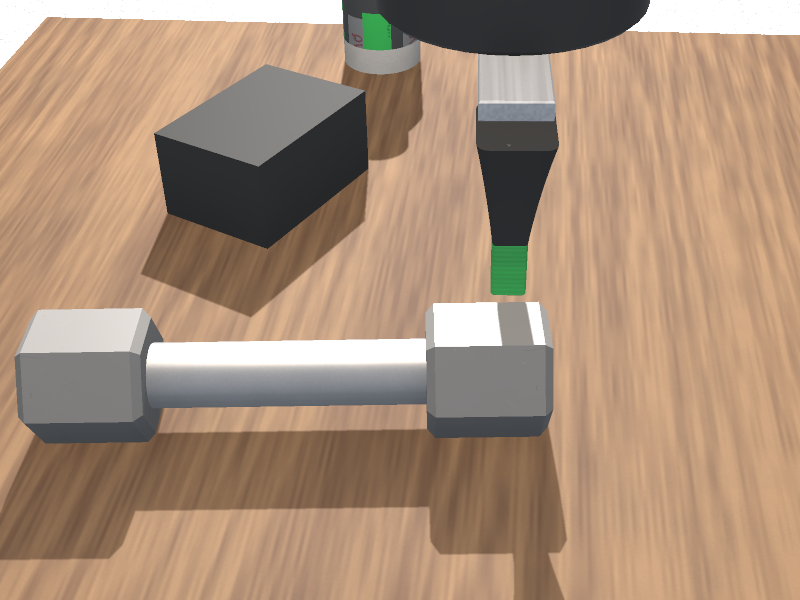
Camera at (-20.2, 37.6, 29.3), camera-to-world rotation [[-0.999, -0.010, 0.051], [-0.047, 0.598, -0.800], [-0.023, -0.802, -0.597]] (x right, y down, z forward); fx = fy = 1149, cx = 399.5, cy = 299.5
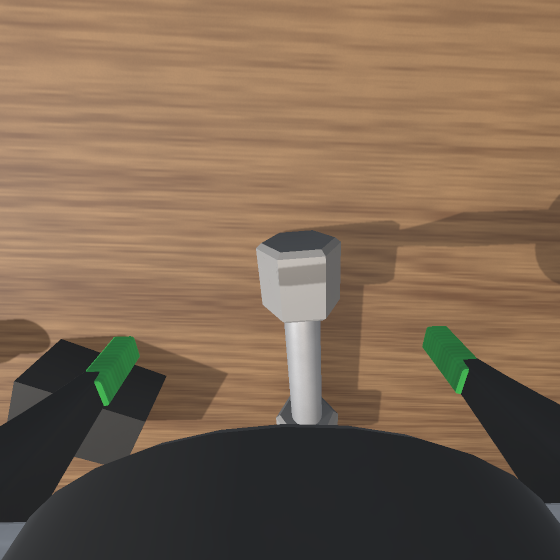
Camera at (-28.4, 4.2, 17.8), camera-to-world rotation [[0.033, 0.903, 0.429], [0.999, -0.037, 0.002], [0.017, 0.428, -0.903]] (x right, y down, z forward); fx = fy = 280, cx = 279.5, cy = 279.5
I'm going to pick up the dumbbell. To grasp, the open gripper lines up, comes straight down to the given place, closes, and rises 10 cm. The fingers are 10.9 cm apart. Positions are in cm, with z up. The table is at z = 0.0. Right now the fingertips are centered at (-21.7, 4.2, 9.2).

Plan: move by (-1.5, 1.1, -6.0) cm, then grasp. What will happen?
It slips out of the fingers as they lift.
